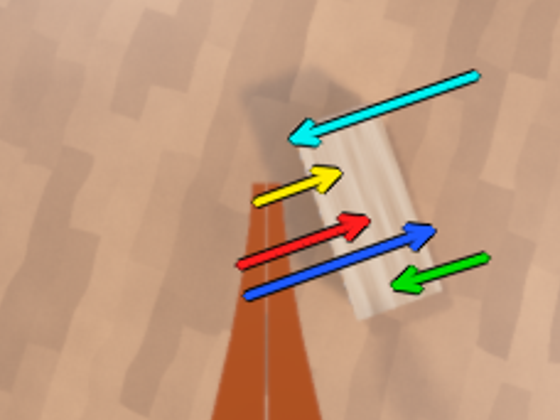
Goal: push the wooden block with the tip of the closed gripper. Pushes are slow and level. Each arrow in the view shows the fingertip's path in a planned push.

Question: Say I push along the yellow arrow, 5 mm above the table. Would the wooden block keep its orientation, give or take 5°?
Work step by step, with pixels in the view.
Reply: The push goes from (257, 202) to (336, 173).
In the view, it goes mostly right.
The center of mass is at (362, 204).
The push's line passes above the center of mass.
Pushing right, above the center of mass, turns it clockwise.
Answer: No.
